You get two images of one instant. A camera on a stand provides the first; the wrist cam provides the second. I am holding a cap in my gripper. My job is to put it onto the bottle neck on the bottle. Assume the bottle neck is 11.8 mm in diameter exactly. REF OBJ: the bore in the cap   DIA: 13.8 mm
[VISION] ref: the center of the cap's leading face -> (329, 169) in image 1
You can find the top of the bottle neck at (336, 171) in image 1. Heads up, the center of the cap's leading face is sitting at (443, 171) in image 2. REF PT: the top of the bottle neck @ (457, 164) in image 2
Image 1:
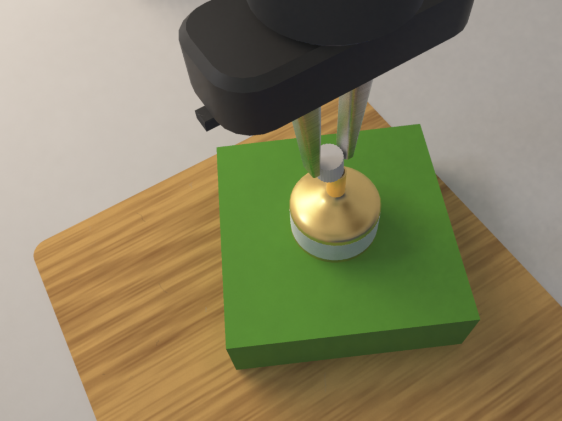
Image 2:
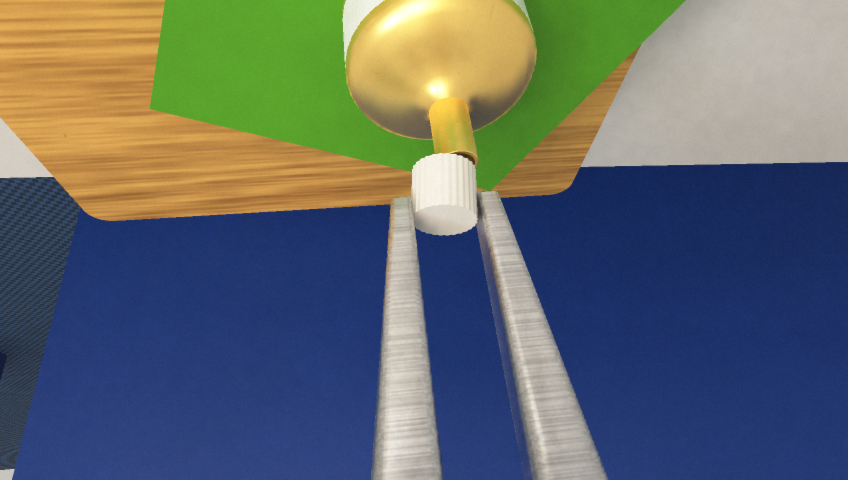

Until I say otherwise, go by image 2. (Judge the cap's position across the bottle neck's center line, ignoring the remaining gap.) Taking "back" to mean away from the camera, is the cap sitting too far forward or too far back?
too far forward

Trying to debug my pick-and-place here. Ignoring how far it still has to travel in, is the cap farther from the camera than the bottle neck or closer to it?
Closer

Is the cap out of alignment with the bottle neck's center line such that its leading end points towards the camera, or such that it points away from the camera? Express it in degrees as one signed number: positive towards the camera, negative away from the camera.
3

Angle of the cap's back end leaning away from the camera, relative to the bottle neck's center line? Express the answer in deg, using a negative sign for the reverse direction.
3

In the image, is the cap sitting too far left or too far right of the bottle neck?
Left

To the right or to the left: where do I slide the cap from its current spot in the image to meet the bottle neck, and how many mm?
To the right, 4 mm

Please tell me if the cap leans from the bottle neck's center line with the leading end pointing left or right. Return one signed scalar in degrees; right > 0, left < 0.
7

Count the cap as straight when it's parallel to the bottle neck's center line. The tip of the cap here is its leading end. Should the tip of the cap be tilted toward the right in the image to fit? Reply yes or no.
no
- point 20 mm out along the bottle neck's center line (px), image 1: (337, 150)
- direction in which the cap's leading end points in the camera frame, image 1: [0.12, 0.40, 0.91]
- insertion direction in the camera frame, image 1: [0.06, 0.52, 0.85]
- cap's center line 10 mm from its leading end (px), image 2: (444, 203)
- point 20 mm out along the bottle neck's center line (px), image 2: (468, 225)
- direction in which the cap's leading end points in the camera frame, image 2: [0.01, -0.90, 0.44]
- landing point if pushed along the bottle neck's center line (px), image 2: (442, 161)
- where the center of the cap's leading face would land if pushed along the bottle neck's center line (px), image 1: (328, 172)

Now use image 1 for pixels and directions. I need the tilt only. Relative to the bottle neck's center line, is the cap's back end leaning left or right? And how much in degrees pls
3° left

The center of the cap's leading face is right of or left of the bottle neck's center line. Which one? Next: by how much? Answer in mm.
5 mm left

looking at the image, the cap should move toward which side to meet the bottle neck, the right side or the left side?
the right side
